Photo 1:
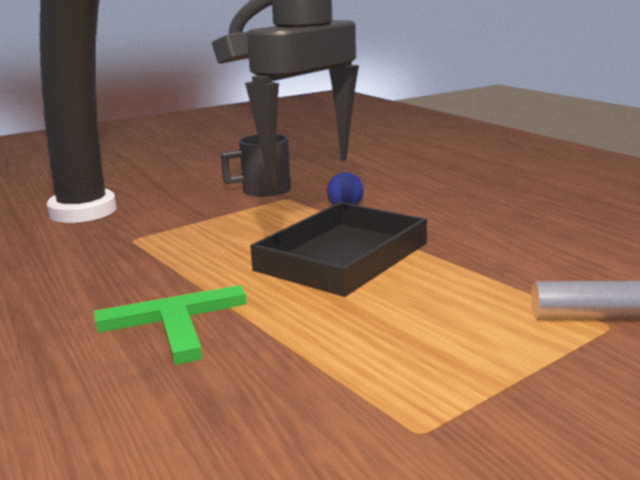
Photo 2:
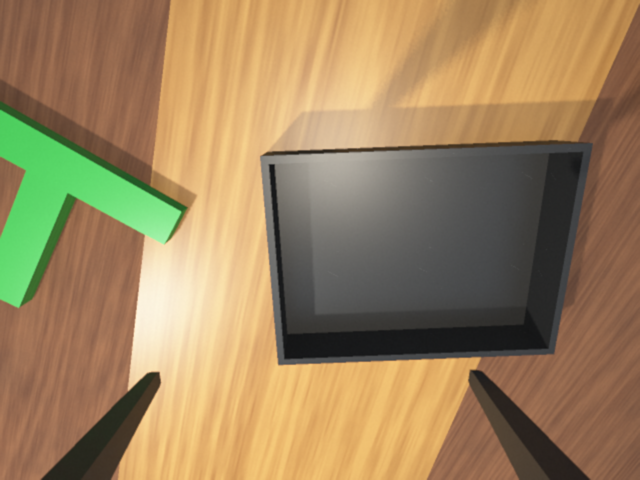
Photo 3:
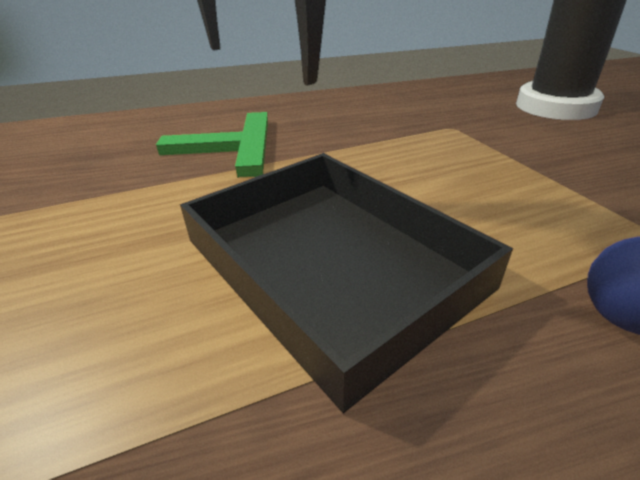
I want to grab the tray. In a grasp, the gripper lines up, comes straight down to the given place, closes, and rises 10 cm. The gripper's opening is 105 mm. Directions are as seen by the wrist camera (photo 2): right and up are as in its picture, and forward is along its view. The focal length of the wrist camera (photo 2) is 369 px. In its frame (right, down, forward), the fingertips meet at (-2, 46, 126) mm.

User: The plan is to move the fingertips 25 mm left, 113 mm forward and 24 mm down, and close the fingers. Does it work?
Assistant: No.
